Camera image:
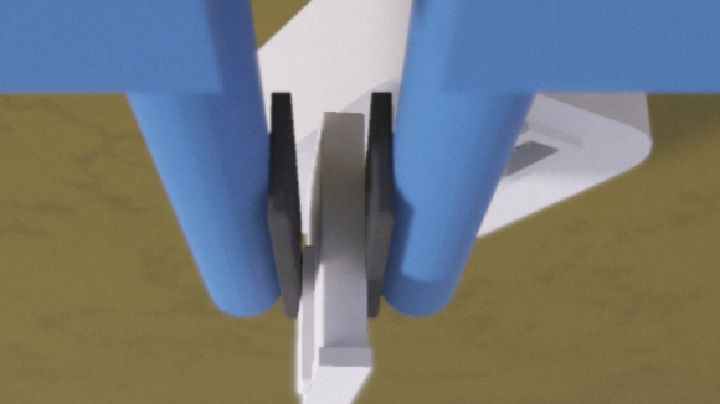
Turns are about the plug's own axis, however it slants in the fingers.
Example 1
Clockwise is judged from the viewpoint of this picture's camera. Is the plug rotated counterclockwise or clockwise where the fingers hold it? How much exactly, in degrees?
5° clockwise
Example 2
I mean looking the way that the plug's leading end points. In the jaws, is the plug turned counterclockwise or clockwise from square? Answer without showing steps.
clockwise
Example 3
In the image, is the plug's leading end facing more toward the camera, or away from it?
away
